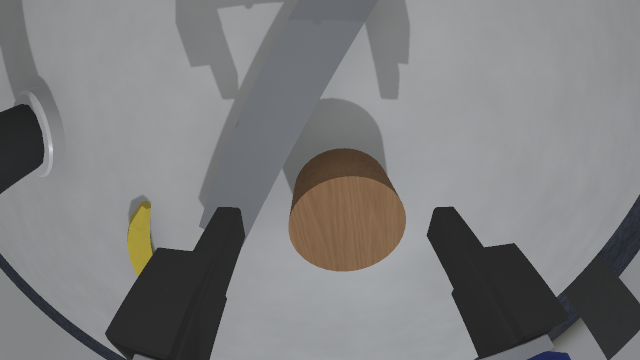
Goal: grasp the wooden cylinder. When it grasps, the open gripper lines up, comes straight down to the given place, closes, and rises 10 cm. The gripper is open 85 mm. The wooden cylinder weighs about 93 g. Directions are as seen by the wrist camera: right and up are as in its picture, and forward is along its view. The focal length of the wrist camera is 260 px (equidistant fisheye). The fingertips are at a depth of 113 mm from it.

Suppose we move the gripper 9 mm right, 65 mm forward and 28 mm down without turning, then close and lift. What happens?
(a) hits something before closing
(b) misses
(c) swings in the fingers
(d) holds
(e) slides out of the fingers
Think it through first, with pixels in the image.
Open fingertips: (284, 246) and (403, 244)
Their height above the table: 22 mm
Way in: clear.
The fingers overlap it by 21 mm from their tips.
They meet a corner or a slope.
That's too steep for friction to hold.
Answer: e

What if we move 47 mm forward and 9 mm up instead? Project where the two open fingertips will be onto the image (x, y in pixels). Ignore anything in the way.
(265, 195) and (400, 195)

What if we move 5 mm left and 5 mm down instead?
(233, 232) and (418, 232)

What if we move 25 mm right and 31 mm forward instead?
(302, 213) and (444, 211)

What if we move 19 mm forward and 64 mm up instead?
(256, 95) and (412, 98)
